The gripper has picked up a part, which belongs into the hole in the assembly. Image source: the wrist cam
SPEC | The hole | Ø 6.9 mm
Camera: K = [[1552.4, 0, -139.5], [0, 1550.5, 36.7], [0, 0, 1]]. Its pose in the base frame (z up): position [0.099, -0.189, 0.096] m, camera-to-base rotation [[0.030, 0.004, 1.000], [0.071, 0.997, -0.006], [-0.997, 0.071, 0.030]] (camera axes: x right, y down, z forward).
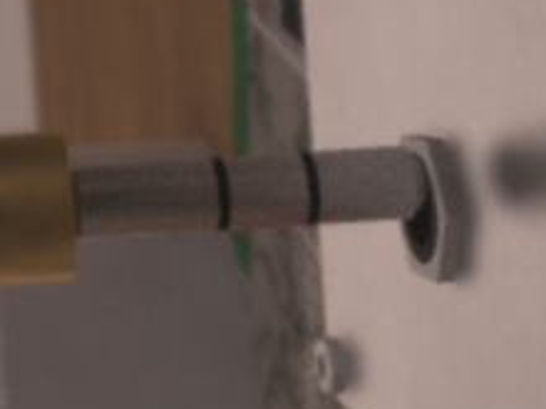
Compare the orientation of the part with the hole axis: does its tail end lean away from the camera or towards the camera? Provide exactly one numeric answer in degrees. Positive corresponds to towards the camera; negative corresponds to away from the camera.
0
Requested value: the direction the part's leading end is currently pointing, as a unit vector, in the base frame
[0.00, 0.00, -1.00]
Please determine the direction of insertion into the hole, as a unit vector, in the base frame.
[0.00, 0.00, -1.00]
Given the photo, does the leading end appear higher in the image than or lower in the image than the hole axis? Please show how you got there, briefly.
Leading end at (416, 181), hole at (418, 207)
Gap along the axis ≈ 1.9 mm
Pushed straight in, it lands at (438, 179)
Its miss has a component of 26.6 px up in the image
Scale that way ≈ 11.49 px/mm
Offset = 26.6 / 11.49 = 2.3 mm
Answer: Higher
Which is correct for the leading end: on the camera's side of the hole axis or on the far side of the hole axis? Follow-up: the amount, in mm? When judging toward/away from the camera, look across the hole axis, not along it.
6.3 mm to the camera's side
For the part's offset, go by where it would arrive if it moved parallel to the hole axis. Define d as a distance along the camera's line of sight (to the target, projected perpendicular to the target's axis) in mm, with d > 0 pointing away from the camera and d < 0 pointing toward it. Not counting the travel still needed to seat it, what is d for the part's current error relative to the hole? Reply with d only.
-6.3
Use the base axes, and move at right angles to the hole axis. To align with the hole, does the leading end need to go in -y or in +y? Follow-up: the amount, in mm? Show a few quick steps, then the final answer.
Move down in the image ≈ 2.3 mm, along [-0.12, 0.99, 0.00]
Move away from the camera ≈ 6.3 mm, along [0.99, 0.12, 0.00]
y: 2.3 × 0.99 + 6.3 × 0.12 = 3.0 mm
Answer: 3.0 mm +y
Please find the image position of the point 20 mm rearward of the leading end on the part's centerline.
(182, 196)
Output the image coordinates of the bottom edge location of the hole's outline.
(422, 246)
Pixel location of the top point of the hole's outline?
(413, 169)
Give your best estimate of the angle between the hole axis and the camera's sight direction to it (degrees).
73
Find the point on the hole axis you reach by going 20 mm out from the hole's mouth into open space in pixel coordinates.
(194, 222)
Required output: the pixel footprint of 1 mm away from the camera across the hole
3.5
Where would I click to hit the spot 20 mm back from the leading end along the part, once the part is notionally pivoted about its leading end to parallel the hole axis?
(182, 197)
